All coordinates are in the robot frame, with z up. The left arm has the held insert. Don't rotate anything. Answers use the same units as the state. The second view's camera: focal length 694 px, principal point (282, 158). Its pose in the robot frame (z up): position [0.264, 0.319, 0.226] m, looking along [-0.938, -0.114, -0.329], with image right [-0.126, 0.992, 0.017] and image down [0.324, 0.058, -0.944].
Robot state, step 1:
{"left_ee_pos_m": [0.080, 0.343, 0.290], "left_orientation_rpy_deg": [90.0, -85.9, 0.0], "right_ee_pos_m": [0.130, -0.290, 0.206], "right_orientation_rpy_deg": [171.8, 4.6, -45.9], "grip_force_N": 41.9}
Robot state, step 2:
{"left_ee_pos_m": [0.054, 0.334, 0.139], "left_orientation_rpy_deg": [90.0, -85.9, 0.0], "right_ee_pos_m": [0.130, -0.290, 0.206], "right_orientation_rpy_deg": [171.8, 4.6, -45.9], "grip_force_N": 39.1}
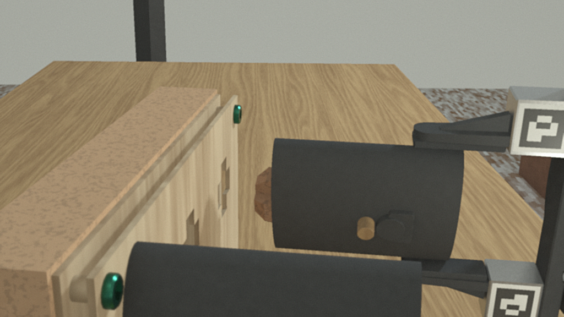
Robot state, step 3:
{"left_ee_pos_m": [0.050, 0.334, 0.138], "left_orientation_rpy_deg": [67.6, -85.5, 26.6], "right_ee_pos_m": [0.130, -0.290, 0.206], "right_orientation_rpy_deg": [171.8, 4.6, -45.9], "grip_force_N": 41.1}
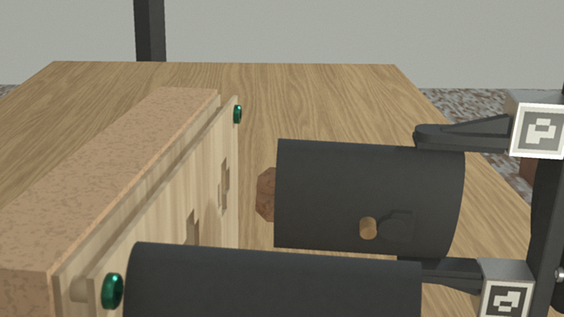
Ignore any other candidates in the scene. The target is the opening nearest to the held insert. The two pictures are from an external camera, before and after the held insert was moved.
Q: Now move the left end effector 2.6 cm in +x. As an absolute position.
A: [0.076, 0.334, 0.138]

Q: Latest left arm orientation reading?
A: [67.6, -85.5, 26.6]
